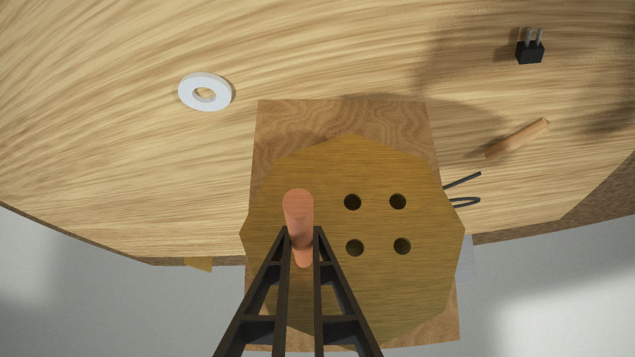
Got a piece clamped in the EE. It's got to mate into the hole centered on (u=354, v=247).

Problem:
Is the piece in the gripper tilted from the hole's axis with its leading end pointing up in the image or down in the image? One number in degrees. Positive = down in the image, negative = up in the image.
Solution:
0

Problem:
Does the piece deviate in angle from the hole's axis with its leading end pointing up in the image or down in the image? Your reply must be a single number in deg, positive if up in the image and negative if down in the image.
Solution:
0

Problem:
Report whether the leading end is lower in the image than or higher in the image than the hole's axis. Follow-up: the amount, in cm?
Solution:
0.65 cm lower

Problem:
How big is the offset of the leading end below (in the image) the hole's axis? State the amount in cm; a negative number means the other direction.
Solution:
0.65

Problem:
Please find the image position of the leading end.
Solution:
[303, 259]

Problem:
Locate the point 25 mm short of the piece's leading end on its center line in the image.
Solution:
[302, 248]

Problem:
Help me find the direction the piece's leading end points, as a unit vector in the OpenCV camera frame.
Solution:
[-0.02, 0.43, 0.90]

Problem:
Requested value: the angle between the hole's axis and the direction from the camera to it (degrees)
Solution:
15

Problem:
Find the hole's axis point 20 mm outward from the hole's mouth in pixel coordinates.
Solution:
[360, 237]

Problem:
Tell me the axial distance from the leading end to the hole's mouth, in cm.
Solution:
0.17

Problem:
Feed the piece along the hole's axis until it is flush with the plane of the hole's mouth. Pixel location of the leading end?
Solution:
[303, 260]

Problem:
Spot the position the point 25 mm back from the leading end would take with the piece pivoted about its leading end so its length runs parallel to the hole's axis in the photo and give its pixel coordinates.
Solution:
[302, 248]

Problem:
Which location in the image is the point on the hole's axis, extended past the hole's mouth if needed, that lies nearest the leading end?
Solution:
[355, 246]
